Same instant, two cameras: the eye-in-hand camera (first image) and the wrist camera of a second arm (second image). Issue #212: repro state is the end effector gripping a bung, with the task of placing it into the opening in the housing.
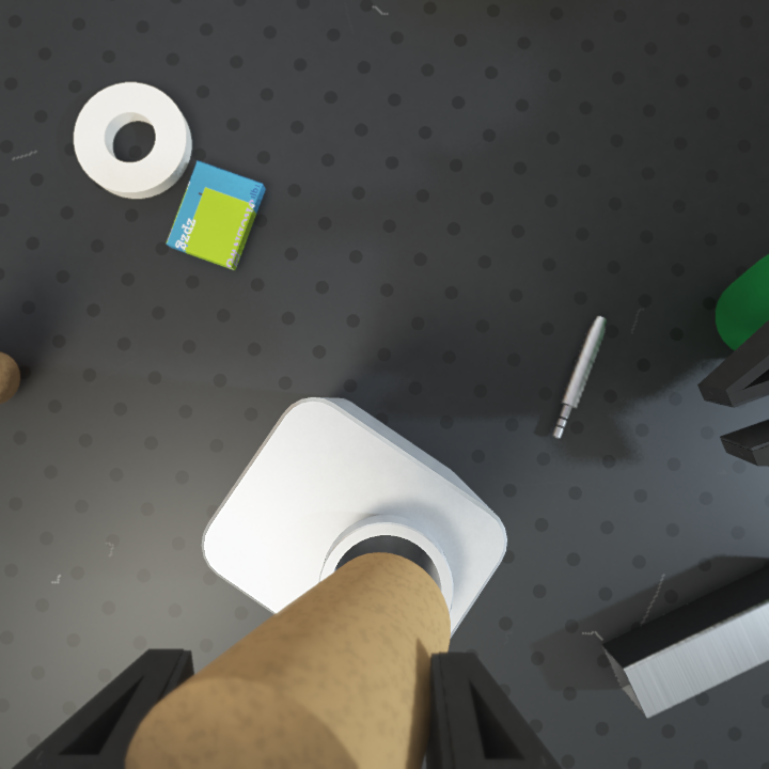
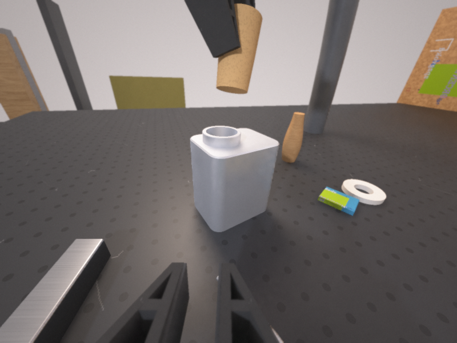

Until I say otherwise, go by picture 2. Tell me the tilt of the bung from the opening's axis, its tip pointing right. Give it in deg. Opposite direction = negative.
-6

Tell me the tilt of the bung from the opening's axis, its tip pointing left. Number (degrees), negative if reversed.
6

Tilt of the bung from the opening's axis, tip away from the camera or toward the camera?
Toward

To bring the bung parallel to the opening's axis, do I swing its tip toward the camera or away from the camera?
Away

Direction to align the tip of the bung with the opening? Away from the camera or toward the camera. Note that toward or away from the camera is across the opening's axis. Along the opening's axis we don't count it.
Away

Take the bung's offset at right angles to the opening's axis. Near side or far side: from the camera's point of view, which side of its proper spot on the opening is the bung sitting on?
Near side
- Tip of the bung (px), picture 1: (384, 619)
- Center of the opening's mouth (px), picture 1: (385, 591)
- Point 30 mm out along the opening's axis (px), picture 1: (387, 654)
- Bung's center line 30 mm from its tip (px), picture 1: (315, 724)
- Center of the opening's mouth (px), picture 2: (221, 131)
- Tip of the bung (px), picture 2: (231, 90)
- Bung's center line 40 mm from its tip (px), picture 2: (240, 27)
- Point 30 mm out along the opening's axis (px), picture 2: (222, 92)
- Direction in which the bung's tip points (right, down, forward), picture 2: [-0.14, 0.96, 0.24]
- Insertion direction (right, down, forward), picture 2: [-0.04, 0.87, 0.50]
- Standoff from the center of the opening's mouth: 32 mm
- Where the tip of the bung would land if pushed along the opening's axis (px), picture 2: (229, 132)
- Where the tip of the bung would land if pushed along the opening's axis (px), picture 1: (383, 561)
